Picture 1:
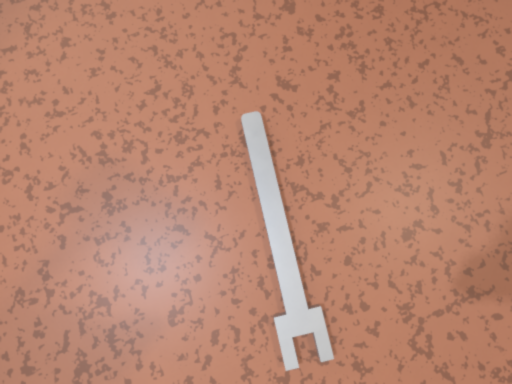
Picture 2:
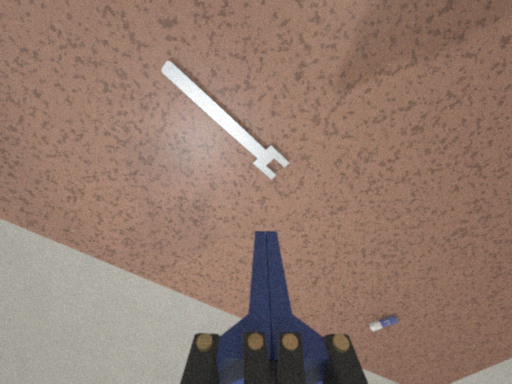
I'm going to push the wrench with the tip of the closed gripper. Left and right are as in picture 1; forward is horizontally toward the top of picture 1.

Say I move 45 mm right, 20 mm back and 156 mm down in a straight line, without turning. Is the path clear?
Yes
